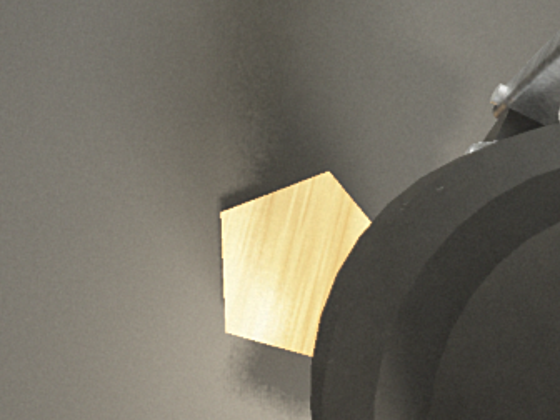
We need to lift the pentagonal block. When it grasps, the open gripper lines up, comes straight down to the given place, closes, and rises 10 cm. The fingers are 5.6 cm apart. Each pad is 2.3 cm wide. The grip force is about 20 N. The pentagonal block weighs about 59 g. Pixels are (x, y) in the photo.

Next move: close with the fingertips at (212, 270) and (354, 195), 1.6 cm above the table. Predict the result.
It's held firmly, and lifts cleanly.
